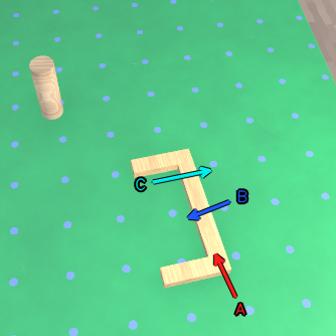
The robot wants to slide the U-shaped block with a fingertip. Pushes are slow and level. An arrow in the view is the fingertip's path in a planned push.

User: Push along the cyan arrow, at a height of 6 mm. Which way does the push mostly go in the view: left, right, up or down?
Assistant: right

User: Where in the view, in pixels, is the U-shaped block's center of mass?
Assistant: (187, 211)

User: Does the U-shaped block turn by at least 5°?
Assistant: Yes
